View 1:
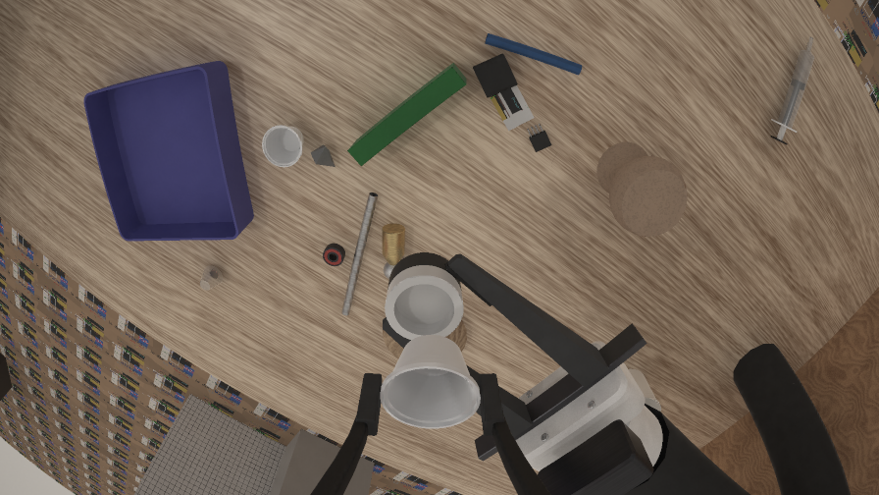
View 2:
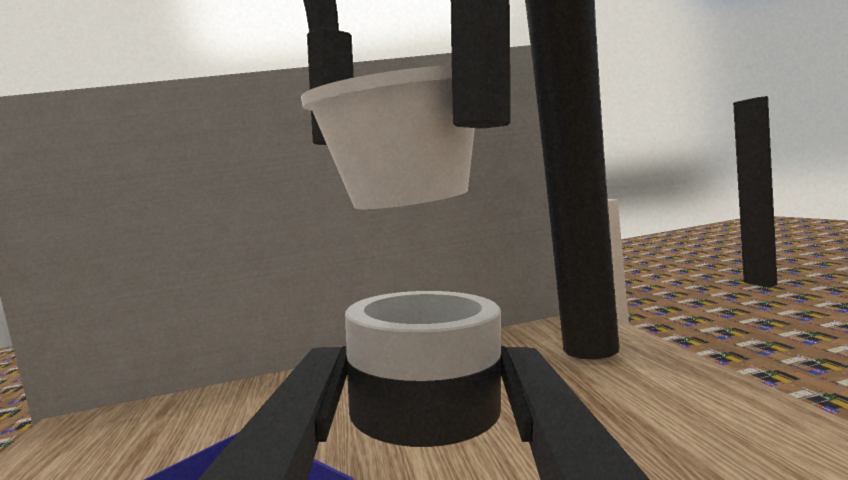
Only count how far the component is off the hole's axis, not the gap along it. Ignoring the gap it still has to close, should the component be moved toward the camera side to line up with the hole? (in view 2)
No
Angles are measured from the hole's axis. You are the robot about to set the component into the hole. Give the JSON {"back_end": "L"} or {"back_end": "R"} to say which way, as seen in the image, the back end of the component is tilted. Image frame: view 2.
{"back_end": "L"}
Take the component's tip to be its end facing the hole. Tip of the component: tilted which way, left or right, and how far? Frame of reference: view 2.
7° to the right
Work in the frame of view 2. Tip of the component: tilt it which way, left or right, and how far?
7° to the left
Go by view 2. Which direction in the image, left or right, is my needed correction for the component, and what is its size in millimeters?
Right, 2 mm
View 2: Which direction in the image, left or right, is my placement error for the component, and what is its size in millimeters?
Left, 2 mm
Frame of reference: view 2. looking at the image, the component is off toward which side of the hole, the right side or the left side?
the left side
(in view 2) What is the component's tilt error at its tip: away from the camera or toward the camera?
The tip is off by 4° away from the camera.
